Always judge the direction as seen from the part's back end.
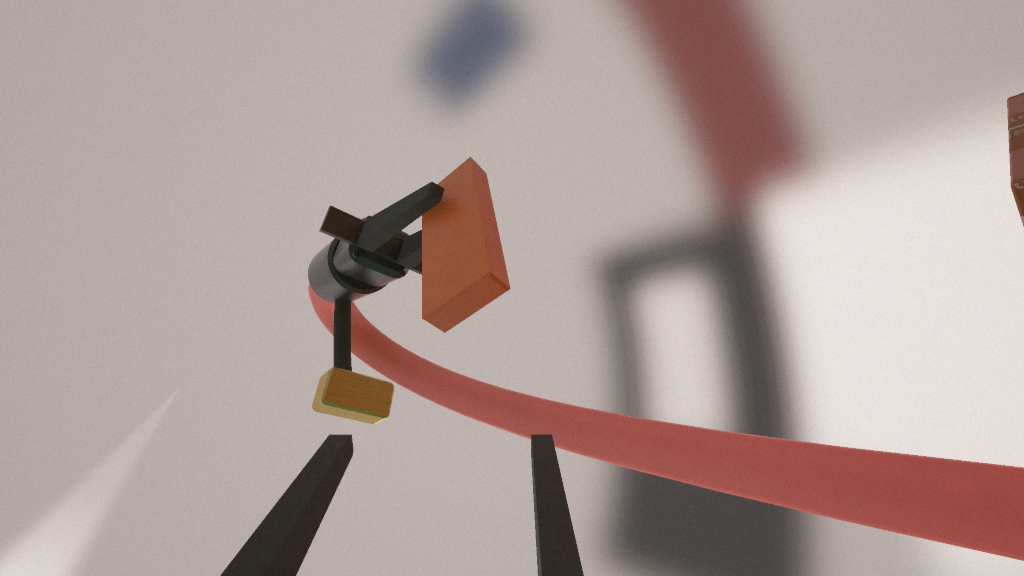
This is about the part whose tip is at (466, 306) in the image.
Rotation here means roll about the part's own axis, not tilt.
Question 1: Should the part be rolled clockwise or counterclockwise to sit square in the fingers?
Clockwise
